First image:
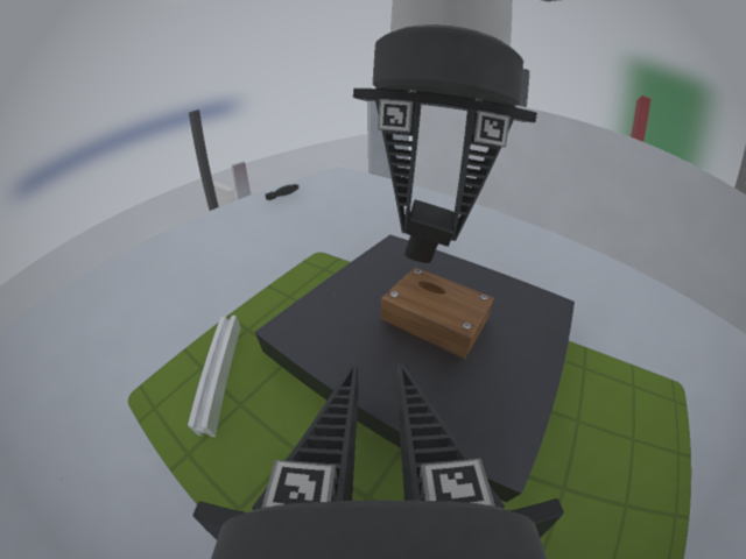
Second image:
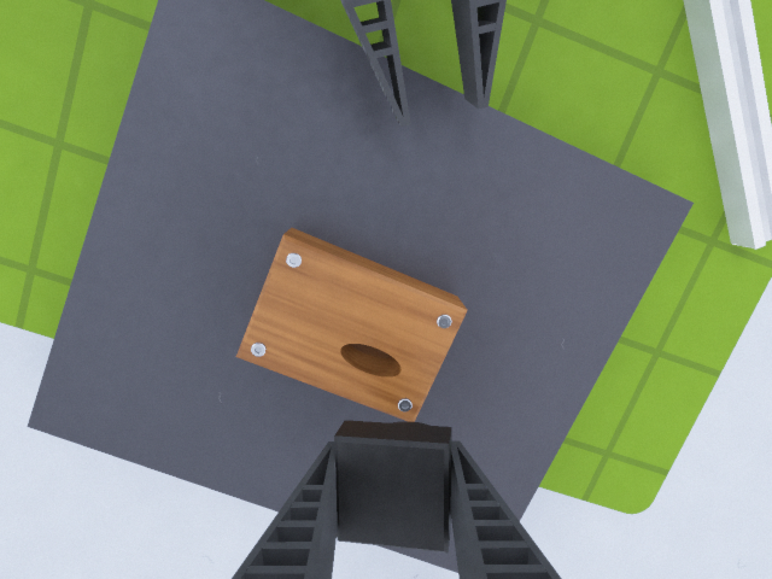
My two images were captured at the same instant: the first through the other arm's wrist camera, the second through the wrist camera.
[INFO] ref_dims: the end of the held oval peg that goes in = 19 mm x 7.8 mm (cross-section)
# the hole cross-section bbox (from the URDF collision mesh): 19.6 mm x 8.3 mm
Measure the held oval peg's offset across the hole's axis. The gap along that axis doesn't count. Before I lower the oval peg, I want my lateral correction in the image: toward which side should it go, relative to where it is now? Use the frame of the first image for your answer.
The right.

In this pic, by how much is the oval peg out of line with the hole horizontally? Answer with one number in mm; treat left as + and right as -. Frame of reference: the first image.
+11.1 mm

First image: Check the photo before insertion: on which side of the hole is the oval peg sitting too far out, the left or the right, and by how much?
The left, 11.1 mm

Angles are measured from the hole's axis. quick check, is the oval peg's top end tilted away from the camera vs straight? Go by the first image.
no

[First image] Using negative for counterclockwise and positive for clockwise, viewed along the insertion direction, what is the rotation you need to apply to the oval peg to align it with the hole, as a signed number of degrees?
+24°

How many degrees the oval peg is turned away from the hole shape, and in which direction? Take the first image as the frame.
24° counterclockwise

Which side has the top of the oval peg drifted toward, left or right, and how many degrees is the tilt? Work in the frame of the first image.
Right, 13°

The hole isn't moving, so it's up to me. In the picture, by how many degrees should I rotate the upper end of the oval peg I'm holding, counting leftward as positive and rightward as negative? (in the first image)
13°

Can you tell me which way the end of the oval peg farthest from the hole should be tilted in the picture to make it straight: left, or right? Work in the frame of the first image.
Left

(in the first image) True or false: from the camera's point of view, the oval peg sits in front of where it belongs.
False

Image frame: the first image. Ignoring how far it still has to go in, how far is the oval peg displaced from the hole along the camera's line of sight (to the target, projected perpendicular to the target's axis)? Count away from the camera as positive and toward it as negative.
+20.7 mm

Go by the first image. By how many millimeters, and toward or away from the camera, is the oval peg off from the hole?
20.7 mm away from the camera.
